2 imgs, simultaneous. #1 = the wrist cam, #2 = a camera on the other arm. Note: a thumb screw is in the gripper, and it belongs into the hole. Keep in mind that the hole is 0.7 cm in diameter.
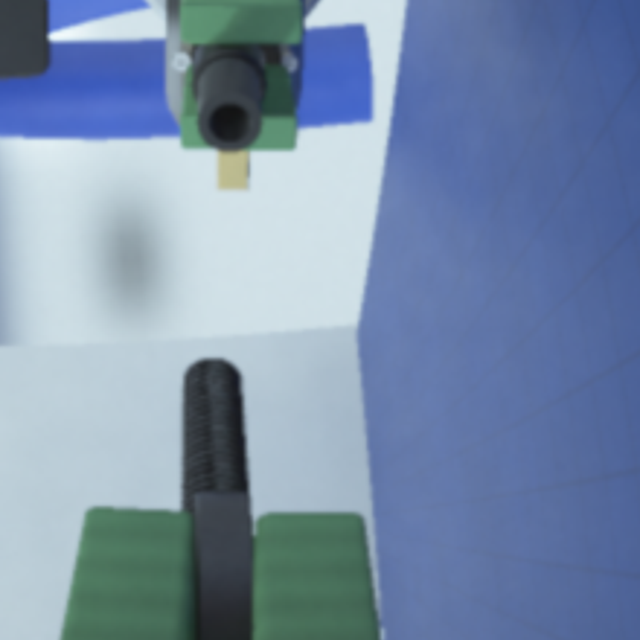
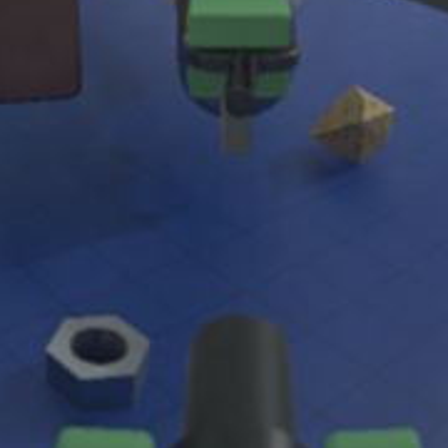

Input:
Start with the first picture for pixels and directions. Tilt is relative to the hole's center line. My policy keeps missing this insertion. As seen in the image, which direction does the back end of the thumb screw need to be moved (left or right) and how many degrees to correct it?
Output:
Left, 2 degrees
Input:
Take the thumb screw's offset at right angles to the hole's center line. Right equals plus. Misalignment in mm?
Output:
-2 mm
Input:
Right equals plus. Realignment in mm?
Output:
2 mm
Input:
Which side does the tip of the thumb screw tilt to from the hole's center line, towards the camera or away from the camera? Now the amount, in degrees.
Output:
Towards, 1 deg
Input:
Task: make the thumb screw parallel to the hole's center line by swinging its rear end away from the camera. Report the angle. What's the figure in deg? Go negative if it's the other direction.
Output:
-1
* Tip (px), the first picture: [212, 378]
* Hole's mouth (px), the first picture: [229, 123]
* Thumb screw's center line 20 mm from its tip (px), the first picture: [216, 527]
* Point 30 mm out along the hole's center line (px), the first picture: [231, 208]
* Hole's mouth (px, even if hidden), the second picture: [239, 353]
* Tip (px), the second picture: [240, 103]
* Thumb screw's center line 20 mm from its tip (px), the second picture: [242, 69]
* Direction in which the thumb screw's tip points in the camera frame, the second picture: [-0.04, 0.25, -0.97]
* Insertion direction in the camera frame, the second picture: [-0.01, 0.27, -0.96]
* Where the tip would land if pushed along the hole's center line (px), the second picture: [239, 338]
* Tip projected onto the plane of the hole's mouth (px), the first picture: [216, 122]
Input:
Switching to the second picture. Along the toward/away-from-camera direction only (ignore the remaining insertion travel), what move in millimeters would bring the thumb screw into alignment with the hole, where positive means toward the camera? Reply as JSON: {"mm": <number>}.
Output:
{"mm": -2}
